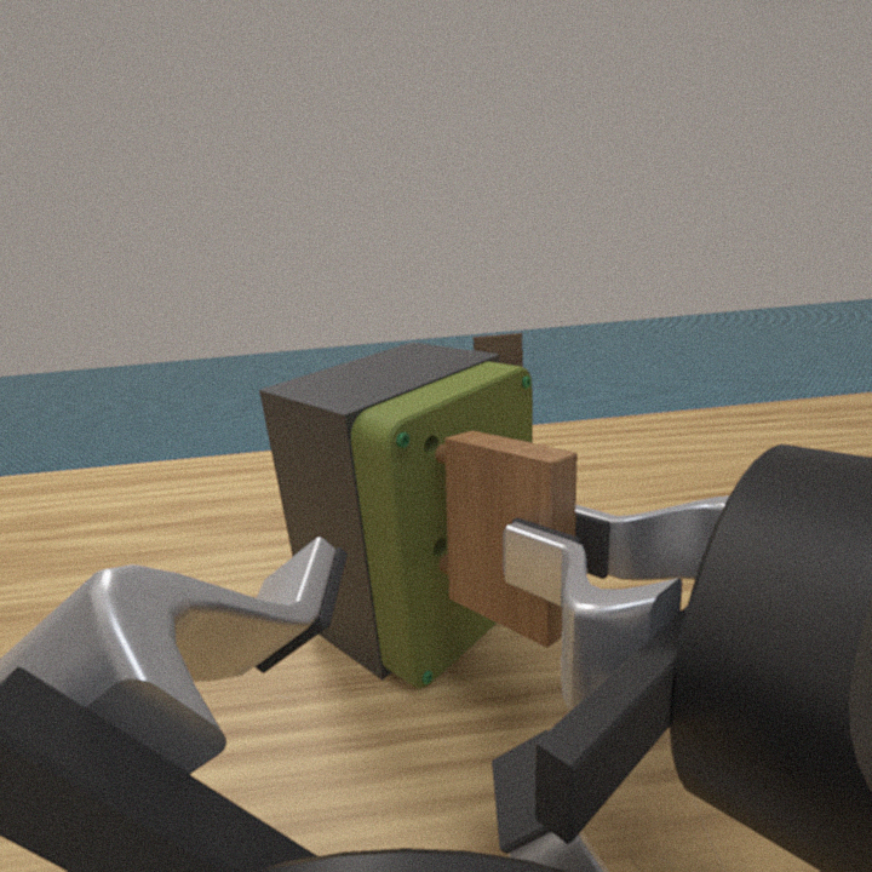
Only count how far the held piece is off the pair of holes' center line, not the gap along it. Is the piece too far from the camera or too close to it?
Too far from the camera, by 1.7 mm.
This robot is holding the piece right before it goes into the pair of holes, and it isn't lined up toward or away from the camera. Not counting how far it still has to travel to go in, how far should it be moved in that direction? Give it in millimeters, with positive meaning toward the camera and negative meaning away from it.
+1.7 mm
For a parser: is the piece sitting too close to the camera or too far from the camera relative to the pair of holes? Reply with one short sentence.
It is too far from the camera.
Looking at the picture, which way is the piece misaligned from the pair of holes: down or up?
Down
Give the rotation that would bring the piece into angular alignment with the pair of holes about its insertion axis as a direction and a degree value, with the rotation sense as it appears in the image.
anticlockwise 8 deg
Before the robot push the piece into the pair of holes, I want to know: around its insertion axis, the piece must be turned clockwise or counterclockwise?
Counterclockwise
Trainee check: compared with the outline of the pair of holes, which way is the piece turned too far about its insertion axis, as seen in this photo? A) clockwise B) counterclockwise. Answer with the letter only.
A
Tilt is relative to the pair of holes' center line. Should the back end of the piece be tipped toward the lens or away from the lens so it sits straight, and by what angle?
Away from the lens, 5°
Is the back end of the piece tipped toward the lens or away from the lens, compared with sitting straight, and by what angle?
Toward the lens, 5°
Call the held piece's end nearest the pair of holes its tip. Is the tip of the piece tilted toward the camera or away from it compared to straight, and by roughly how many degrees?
Away from the camera, 5°
